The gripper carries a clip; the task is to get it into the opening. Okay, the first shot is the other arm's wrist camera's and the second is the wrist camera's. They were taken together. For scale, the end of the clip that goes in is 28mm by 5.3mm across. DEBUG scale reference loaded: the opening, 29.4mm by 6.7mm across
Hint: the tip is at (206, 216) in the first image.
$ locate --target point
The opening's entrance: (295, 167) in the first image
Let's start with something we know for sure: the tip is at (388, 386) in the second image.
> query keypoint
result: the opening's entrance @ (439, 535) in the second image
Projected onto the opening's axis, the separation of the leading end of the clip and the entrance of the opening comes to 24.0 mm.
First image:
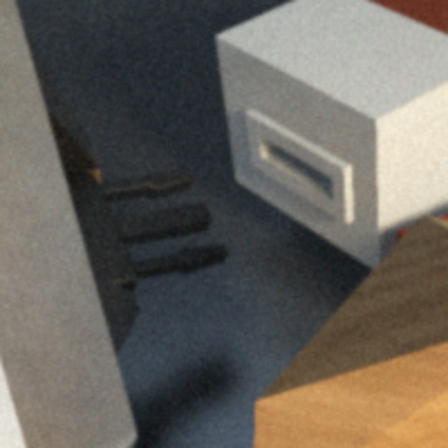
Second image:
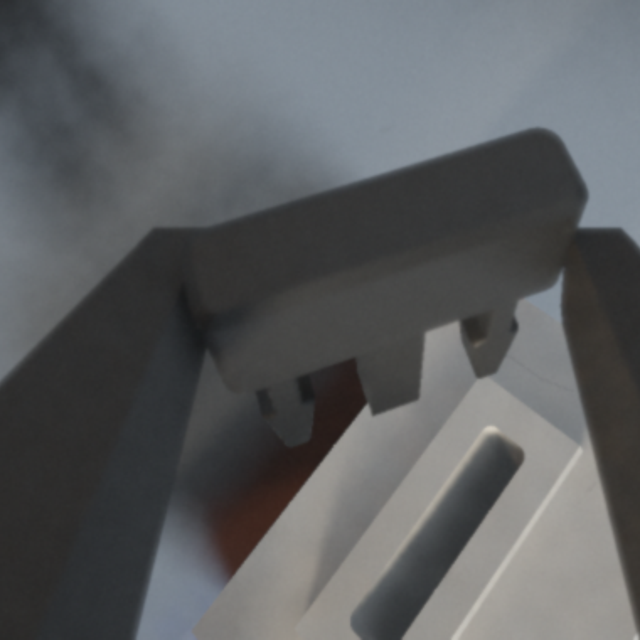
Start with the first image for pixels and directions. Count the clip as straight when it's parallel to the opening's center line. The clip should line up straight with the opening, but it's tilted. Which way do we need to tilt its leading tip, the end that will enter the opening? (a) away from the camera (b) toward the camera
b
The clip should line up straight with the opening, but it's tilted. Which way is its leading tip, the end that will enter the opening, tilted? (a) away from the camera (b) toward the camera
a
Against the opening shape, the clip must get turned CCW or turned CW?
CCW
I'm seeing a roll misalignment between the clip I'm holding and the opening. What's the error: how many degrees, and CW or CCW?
30° CW
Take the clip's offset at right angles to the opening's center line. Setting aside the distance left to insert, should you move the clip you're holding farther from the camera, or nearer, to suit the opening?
Nearer
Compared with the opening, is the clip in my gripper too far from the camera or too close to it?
It's too far from the camera.
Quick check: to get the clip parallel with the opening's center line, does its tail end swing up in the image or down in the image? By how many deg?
Down, 16°
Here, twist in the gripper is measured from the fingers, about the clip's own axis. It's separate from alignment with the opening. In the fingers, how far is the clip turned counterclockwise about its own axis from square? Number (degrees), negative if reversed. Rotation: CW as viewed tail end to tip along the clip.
19
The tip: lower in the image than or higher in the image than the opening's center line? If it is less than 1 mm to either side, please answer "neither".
neither
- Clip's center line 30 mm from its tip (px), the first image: (97, 235)
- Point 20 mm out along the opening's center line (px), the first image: (234, 199)
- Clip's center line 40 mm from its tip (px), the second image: (388, 233)
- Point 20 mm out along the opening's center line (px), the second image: (397, 495)
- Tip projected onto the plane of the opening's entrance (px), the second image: (437, 448)
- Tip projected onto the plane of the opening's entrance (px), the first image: (278, 178)
